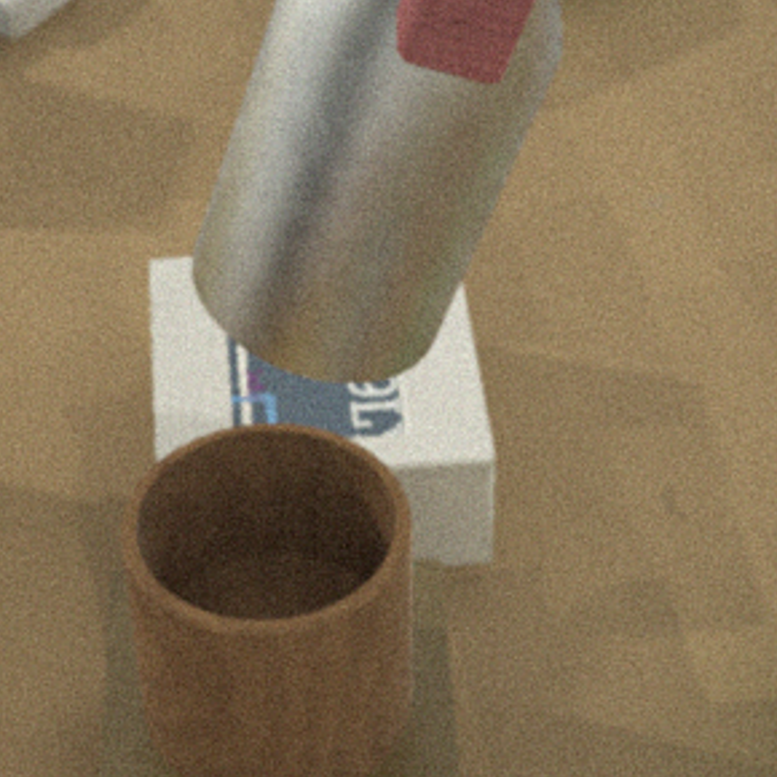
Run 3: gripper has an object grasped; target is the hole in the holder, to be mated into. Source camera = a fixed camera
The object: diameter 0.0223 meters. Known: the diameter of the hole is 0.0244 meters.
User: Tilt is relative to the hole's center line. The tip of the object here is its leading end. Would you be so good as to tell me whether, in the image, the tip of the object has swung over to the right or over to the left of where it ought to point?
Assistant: It has swung 18° over to the left.

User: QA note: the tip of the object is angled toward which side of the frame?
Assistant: Left

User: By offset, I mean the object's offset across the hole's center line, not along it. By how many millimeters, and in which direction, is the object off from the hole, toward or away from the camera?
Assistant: 3 mm away from the camera

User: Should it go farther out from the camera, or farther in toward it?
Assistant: Farther in toward the camera, 3 mm.
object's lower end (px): [314, 295]
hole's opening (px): [266, 521]
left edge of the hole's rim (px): [135, 528]
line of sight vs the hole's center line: 43 deg
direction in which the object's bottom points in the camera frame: [-0.29, 0.69, 0.67]
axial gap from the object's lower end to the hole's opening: 25 mm
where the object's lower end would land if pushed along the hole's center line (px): [322, 495]
